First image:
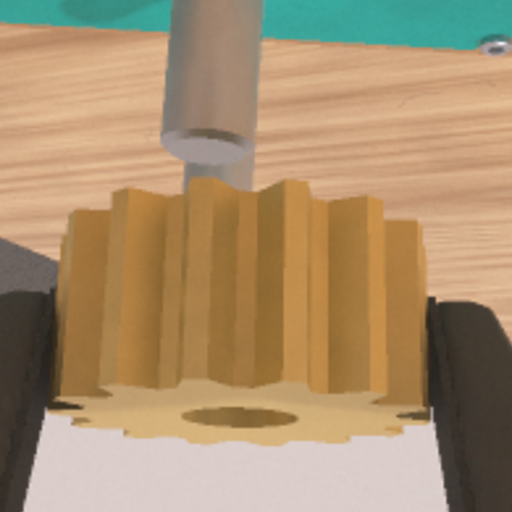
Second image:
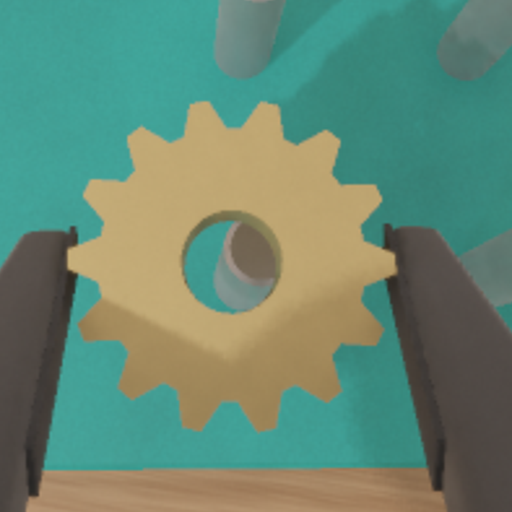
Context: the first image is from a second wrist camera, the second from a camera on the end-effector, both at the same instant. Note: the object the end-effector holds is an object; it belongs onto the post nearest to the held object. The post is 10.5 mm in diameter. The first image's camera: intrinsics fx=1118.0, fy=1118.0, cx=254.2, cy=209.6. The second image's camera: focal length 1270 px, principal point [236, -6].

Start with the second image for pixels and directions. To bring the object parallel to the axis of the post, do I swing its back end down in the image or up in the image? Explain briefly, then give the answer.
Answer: Leading end at [230, 267]
10 mm back along its center line: [231, 264]
If it were straight, that would be at [233, 258]
The difference has a component of 5.3 px down in the image
At about 8.27 px/mm, that's 5.3 / 8.27 = 0.6 mm
Its back end leans asin(0.6 / 10) = 3° that way, so its leading end points up in the image
Final answer: Up
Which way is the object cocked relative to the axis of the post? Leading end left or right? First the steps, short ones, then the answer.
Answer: Leading end at [230, 267]
10 mm back along its center line: [231, 264]
If it were straight, that would be at [233, 258]
The difference has a component of 2.8 px left
At about 8.13 px/mm, that's 2.8 / 8.13 = 0.3 mm
Its back end leans asin(0.3 / 10) = 2° that way, so its leading end points right
Final answer: Right
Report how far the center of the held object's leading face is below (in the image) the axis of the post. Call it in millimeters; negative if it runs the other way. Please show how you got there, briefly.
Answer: Leading end at [230, 267], post at [261, 247]
Gap along the axis ≈ 11.4 mm
Pushed straight on, it lands at [226, 275]
Its miss has a component of 28.1 px down in the image
Scale that way ≈ 7.28 px/mm
Offset = 28.1 / 7.28 = 3.9 mm
Final answer: +3.9
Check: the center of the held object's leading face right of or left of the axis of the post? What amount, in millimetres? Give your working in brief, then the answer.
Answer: Leading end at [230, 267], post at [261, 247]
Gap along the axis ≈ 11.4 mm
Pushed straight on, it lands at [226, 275]
Its miss has a component of 35.1 px left
Scale that way ≈ 7.15 px/mm
Offset = 35.1 / 7.15 = 4.9 mm
Final answer: Left, 4.9 mm
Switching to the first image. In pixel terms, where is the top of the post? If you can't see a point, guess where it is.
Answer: [206, 151]
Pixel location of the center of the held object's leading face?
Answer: [244, 243]
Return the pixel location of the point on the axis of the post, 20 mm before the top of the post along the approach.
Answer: [193, 328]
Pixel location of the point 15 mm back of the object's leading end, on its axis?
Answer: [240, 384]
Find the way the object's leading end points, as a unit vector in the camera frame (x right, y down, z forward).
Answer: [0.02, -0.94, 0.34]
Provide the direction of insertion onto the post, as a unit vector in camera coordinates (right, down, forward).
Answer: [0.06, -0.96, 0.28]
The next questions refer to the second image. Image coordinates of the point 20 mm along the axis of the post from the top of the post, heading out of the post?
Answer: [272, 229]
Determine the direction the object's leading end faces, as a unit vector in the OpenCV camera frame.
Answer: [-0.01, 0.25, 0.97]
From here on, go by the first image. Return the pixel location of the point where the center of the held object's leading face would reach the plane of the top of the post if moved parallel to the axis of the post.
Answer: [250, 142]
